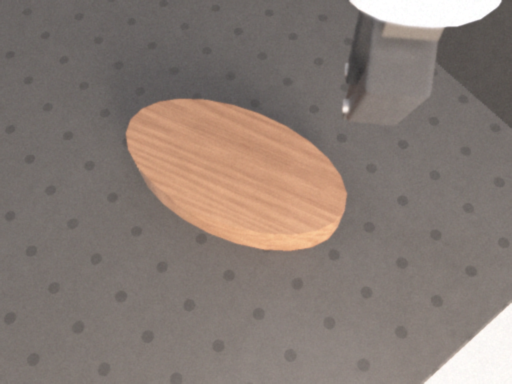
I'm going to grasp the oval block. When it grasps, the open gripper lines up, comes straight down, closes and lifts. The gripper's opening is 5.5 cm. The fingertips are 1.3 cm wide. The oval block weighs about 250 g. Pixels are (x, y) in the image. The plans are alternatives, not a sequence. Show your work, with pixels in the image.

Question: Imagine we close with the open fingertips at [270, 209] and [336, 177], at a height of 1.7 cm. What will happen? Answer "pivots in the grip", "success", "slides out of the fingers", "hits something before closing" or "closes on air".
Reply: Way in: a finger hits the oval block at [267, 210].
Answer: hits something before closing

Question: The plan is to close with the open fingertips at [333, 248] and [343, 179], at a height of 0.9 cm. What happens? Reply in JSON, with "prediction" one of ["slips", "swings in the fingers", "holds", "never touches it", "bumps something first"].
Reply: Way in: clear.
The fingers overlap it by 2.7 cm from their tips.
They meet a corner or a slope.
That's too steep for friction to hold.
Answer: {"prediction": "slips"}
